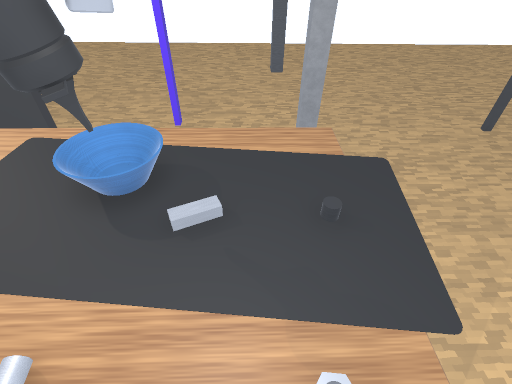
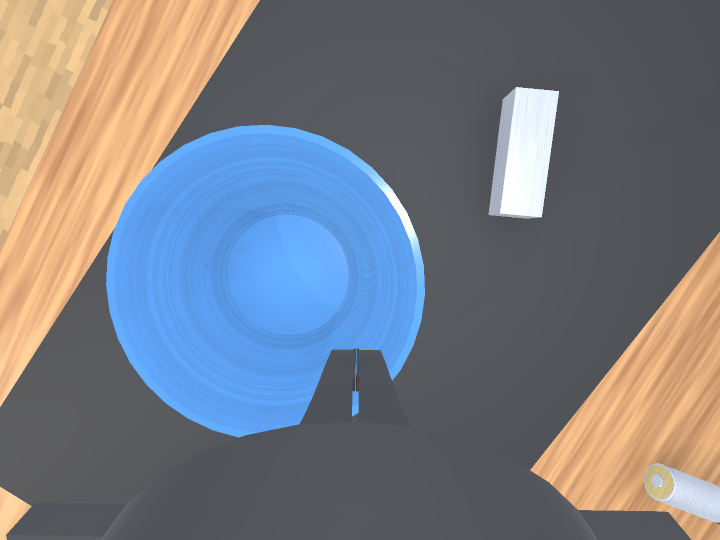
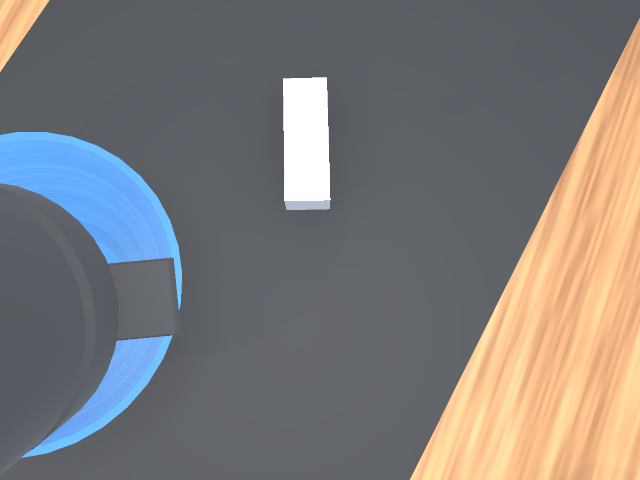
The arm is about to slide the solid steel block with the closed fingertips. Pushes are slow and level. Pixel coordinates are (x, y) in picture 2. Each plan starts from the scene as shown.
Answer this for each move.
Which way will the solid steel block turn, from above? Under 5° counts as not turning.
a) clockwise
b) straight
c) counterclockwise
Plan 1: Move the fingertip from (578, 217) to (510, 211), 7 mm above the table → a
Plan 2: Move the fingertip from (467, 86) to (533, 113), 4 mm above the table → a
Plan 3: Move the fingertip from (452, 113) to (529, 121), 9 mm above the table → a
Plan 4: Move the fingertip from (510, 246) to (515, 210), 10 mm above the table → b
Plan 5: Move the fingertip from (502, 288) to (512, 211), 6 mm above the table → b
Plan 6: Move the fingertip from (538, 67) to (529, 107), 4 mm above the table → b
